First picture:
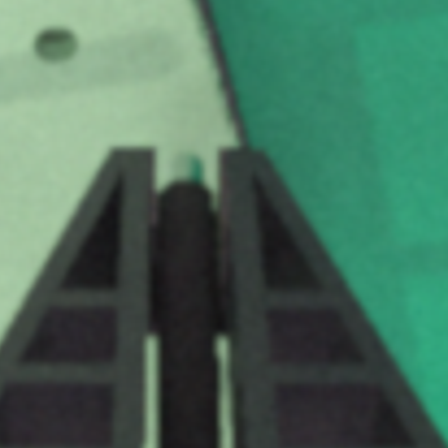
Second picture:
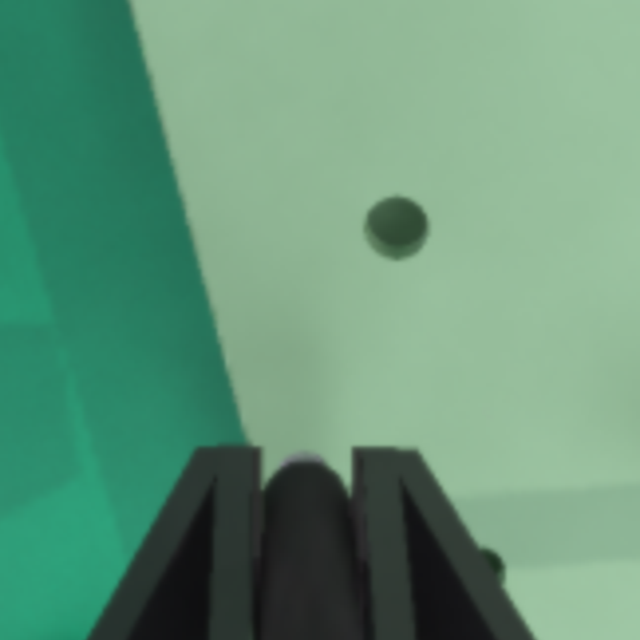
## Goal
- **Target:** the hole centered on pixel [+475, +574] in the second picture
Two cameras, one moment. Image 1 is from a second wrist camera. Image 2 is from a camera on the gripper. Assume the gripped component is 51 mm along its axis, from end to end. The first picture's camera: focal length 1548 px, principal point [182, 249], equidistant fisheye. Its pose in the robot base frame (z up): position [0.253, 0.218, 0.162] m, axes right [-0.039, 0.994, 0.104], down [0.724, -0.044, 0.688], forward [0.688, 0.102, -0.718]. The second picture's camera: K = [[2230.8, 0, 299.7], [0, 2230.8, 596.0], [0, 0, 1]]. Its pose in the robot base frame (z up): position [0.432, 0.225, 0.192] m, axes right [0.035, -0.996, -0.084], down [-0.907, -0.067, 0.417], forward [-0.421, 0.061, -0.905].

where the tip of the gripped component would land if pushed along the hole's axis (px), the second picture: [312, 437]
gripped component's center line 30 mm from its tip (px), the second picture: [310, 624]

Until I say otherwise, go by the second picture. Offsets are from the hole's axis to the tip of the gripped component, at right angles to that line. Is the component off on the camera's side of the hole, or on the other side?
the camera's side
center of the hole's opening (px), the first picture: [55, 45]

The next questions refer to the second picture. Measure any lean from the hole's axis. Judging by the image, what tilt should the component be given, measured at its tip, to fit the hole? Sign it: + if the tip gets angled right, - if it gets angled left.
5.4°

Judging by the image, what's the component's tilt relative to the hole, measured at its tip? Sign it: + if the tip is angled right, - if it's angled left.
-5.4°

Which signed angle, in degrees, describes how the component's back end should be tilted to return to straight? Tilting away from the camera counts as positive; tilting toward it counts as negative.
+2.4°
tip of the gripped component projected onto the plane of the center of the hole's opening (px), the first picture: [178, 118]

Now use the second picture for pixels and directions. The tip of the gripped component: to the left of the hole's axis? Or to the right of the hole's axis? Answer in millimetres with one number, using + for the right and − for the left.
-15

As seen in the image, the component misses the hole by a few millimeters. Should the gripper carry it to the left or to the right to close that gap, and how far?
To the right, 15 mm
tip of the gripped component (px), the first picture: [185, 161]
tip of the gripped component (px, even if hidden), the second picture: [304, 472]
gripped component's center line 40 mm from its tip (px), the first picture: [188, 439]
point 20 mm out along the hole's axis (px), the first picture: [64, 158]

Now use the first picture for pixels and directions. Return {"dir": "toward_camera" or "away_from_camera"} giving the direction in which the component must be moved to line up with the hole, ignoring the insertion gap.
{"dir": "toward_camera"}

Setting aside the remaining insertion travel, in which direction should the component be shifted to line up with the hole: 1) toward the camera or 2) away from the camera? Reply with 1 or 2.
1
